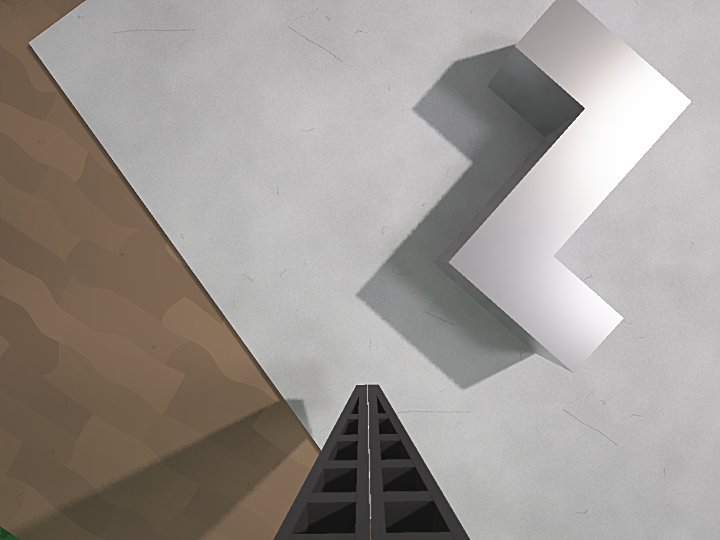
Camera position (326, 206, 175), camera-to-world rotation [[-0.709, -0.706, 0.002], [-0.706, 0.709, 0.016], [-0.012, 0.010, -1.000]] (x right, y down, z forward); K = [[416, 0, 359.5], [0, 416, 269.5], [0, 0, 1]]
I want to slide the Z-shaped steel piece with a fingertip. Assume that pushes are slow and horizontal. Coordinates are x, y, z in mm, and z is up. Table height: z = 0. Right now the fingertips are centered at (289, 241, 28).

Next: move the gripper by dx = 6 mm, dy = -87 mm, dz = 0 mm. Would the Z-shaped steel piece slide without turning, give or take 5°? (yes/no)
yes
